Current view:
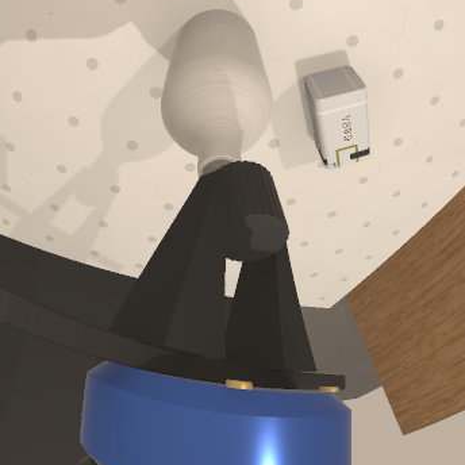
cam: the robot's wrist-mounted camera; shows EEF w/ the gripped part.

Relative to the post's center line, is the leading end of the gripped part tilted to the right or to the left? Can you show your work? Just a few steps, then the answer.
Leading end at (240, 186)
20 mm back along its center line: (250, 235)
If it were straight, that would be at (247, 234)
The difference has a component of 3.2 px to the right
At about 3.47 px/mm, that's 3.2 / 3.47 = 0.9 mm
Its rear end leans asin(0.9 / 20) = 3° that way, so its leading end points to the left
Final answer: left
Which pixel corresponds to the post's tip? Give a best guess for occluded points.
(220, 174)
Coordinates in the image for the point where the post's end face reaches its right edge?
(243, 172)
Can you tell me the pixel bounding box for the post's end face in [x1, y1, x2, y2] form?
[197, 156, 243, 191]
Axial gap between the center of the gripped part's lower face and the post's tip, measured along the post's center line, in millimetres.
7.4 mm
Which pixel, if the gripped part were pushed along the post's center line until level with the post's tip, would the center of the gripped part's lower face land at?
(238, 171)
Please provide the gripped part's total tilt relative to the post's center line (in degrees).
3°
